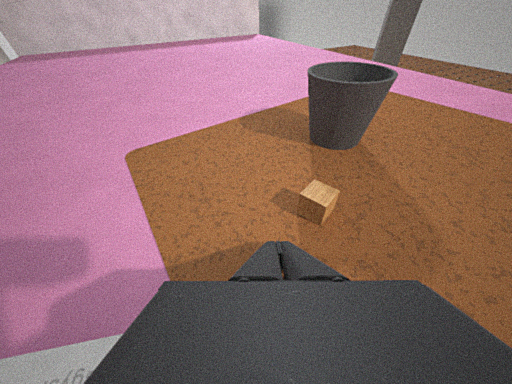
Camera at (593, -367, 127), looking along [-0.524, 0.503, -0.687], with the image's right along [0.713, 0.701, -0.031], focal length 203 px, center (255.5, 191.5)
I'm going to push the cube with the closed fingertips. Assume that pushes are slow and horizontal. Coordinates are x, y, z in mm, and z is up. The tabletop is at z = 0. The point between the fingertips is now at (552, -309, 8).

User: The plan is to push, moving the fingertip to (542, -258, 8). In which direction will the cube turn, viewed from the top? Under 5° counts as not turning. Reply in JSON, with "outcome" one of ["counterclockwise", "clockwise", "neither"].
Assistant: {"outcome": "clockwise"}
